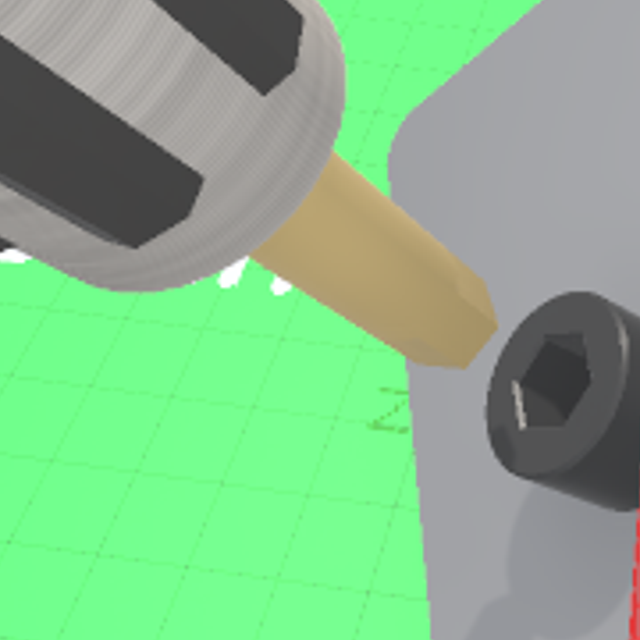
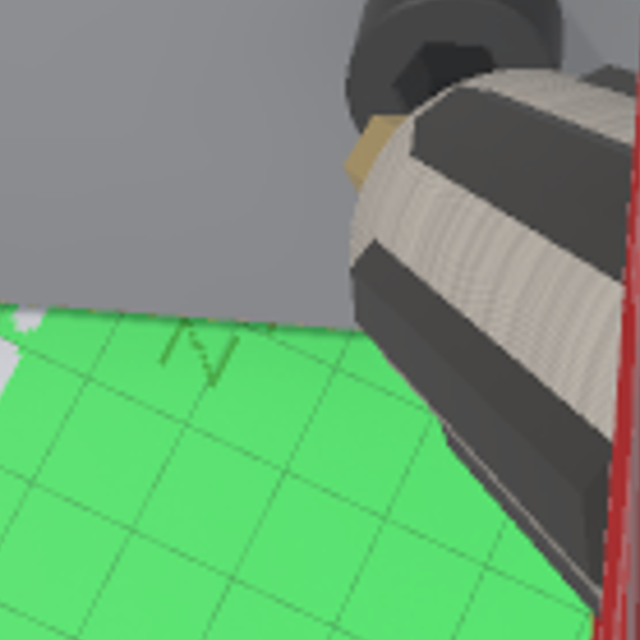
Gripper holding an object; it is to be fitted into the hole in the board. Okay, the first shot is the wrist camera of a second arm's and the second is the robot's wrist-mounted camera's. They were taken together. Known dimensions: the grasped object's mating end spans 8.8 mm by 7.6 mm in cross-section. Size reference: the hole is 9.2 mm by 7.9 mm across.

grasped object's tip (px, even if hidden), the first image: (453, 324)
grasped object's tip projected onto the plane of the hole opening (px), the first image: (533, 360)
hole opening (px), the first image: (551, 381)
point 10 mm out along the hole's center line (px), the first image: (467, 344)
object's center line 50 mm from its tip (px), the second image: (566, 271)
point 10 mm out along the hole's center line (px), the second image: (443, 151)
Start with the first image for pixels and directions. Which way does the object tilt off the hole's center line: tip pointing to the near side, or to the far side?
far side
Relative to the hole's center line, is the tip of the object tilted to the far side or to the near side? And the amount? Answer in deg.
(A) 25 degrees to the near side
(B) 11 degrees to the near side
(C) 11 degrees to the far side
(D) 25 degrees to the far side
D
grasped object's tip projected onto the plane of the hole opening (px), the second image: (411, 107)
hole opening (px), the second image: (452, 92)
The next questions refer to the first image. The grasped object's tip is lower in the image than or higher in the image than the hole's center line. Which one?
higher
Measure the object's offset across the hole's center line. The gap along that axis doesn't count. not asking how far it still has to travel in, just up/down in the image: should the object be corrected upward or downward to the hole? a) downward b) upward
a
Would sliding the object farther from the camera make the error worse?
Yes
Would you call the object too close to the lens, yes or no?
No
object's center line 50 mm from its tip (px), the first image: (65, 35)
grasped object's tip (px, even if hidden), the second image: (399, 164)
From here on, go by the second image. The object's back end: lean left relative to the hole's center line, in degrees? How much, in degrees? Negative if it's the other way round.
-12
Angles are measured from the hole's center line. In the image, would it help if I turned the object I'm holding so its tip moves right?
Yes
